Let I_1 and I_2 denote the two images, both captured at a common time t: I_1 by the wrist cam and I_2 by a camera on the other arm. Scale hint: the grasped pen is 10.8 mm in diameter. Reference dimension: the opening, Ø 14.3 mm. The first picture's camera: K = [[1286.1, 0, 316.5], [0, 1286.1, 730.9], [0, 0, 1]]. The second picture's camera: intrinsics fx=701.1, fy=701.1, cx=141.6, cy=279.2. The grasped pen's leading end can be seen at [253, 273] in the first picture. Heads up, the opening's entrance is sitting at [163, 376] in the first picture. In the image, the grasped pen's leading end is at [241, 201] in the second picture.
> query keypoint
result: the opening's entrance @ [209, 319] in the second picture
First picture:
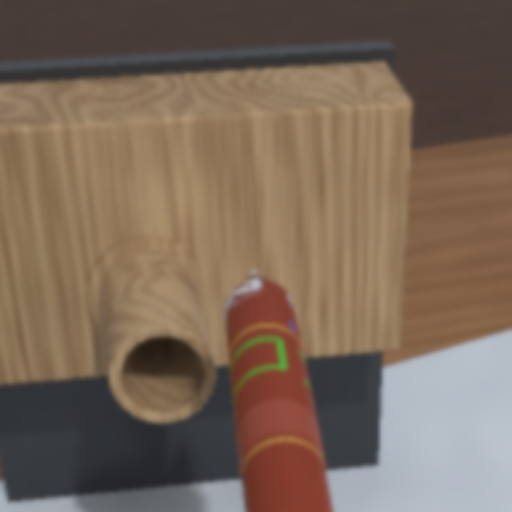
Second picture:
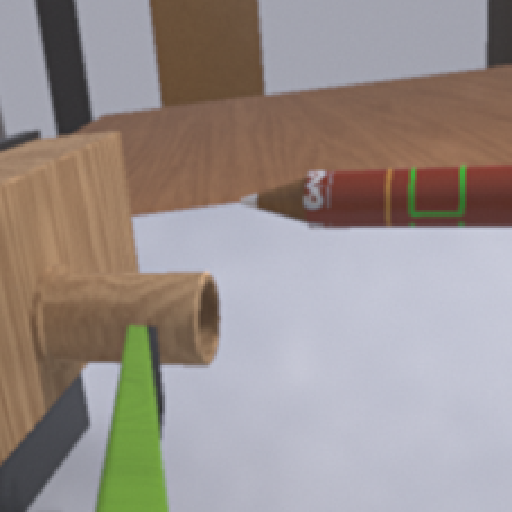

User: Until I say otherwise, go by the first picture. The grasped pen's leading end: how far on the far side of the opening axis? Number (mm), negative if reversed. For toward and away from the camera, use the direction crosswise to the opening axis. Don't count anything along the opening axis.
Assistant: -15.8
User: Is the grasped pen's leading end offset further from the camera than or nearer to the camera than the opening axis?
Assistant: Nearer
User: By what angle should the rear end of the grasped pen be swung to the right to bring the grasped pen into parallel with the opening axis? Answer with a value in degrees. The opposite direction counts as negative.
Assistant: 5
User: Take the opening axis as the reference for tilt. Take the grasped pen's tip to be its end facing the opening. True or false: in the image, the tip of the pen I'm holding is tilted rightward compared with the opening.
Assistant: True
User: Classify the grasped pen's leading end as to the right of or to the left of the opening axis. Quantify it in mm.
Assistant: Right, 18.7 mm
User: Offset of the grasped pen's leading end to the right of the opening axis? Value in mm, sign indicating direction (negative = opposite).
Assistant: 18.7
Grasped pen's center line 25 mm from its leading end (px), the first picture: [265, 349]
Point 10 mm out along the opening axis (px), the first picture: [168, 406]
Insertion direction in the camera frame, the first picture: [-0.18, -0.68, 0.71]
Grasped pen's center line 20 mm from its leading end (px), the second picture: [345, 199]
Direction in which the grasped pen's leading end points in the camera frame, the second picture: [-0.91, -0.03, 0.42]
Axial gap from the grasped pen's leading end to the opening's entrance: 4.7 mm
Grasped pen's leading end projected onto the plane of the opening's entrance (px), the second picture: [218, 202]
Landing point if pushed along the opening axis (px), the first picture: [249, 261]
